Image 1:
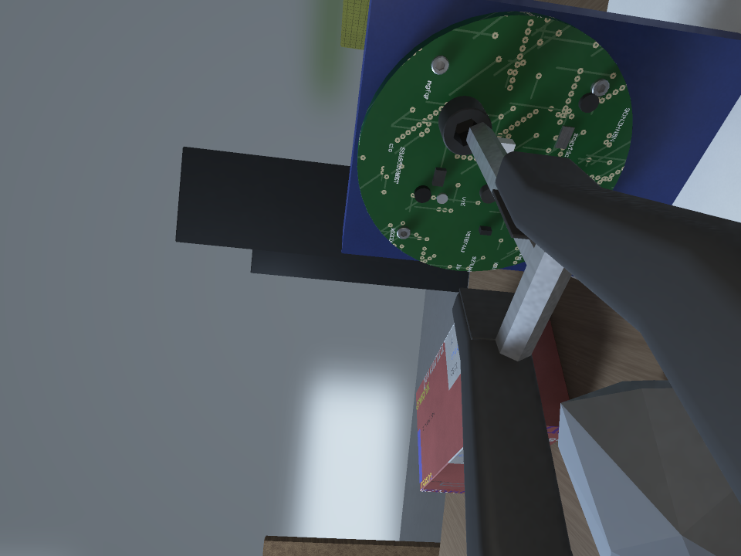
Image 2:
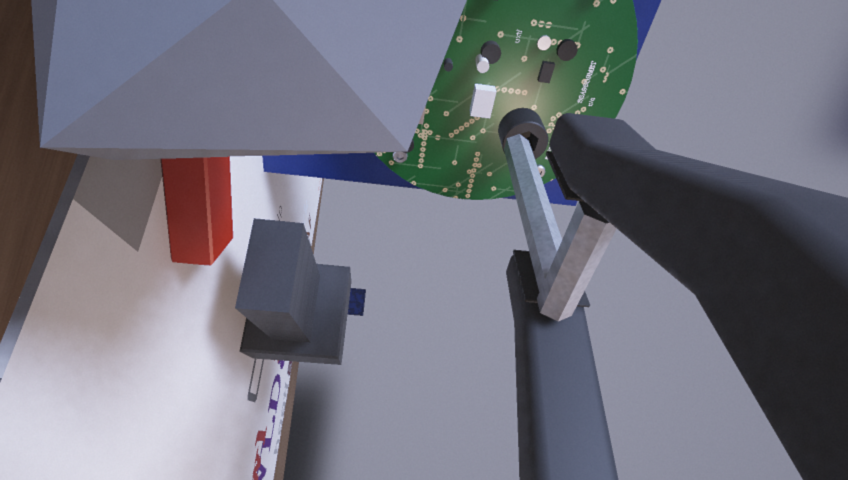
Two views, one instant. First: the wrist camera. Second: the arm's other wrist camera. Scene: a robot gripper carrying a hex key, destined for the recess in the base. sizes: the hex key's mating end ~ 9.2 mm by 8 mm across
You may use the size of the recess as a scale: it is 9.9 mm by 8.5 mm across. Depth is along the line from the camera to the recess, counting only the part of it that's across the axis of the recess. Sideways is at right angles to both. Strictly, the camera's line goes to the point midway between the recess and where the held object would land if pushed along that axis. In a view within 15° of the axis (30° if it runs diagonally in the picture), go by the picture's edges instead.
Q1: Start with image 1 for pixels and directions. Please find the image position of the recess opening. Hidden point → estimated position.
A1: [467, 132]

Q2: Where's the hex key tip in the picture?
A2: [478, 134]

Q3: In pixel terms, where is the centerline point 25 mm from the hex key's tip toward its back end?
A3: [496, 166]

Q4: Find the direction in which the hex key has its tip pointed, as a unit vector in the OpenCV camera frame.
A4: [-0.03, -0.62, 0.78]

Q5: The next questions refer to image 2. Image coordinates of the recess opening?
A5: [525, 143]

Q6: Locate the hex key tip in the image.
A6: [515, 144]

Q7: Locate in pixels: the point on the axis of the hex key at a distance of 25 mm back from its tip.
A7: [527, 182]

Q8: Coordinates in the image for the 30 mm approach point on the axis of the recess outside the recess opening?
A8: [542, 188]

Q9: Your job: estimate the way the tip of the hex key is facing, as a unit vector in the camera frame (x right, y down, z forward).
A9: [0.01, -0.65, 0.76]

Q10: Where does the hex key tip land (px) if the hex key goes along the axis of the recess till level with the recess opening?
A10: [515, 142]

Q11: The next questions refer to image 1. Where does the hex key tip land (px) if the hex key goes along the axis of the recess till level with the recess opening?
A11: [478, 133]

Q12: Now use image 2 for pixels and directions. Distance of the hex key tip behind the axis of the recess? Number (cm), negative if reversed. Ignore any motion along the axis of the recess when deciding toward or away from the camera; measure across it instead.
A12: -0.17

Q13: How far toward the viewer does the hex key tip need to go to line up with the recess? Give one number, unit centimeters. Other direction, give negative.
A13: -0.17

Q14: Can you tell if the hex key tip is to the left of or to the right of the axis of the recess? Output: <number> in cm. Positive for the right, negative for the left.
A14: -0.33

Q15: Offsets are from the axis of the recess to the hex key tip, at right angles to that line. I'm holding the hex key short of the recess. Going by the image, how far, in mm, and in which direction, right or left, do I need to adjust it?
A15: 3.3 mm, right

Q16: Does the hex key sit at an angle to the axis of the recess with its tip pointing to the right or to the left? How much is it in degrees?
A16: 1 degree right

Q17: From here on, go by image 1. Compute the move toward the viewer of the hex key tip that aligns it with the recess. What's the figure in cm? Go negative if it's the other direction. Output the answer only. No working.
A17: +0.20

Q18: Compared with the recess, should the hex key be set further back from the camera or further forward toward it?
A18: Further forward
